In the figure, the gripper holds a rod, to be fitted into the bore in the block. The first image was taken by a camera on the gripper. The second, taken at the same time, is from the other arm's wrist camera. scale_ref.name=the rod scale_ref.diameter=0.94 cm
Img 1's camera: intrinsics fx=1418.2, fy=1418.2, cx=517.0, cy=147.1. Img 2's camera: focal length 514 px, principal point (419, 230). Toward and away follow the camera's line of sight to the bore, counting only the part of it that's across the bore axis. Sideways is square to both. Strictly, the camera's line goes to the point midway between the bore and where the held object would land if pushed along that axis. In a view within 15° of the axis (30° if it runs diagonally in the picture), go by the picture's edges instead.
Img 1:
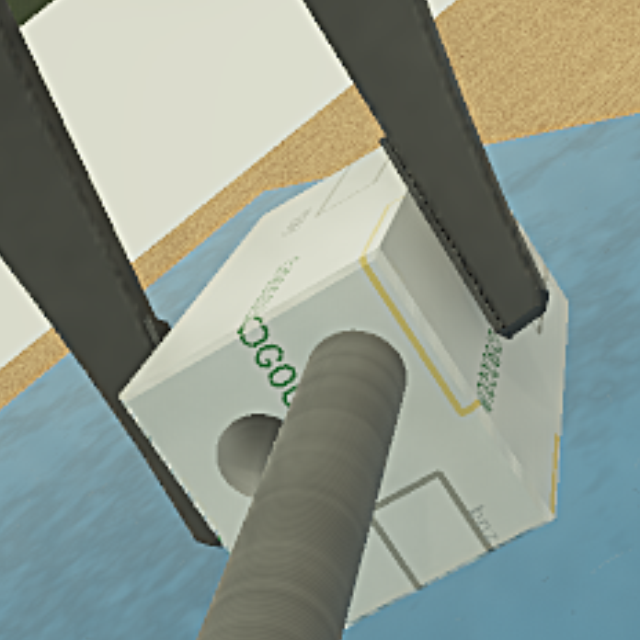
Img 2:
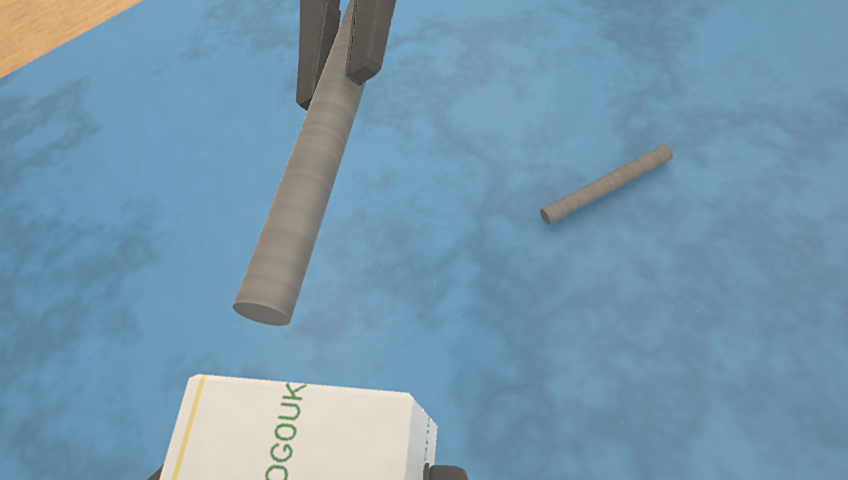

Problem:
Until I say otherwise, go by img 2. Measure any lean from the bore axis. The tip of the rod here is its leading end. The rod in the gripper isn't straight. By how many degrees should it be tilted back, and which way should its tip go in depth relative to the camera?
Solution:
4°, tip away from the camera
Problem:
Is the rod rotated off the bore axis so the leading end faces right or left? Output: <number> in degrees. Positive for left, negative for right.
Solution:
5
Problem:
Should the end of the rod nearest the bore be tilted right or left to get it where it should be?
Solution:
right
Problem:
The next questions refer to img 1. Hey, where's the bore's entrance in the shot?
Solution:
(262, 457)
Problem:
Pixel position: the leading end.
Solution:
(356, 375)
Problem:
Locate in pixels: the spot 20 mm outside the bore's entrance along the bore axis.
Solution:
(210, 559)
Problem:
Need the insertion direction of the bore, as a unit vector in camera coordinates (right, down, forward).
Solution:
[0.06, -0.24, 0.97]
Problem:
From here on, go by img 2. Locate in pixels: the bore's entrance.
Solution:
(364, 400)
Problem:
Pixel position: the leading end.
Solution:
(261, 314)
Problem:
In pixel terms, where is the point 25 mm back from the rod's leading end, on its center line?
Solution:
(305, 189)
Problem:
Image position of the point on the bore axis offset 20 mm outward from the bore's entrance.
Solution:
(381, 280)
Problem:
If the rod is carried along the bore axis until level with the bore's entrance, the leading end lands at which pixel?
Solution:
(244, 384)
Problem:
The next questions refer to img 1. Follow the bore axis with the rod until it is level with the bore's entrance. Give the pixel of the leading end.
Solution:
(375, 331)
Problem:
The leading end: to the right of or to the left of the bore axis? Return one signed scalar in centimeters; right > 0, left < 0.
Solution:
0.5
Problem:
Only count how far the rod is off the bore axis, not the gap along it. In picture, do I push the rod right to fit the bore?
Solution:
No
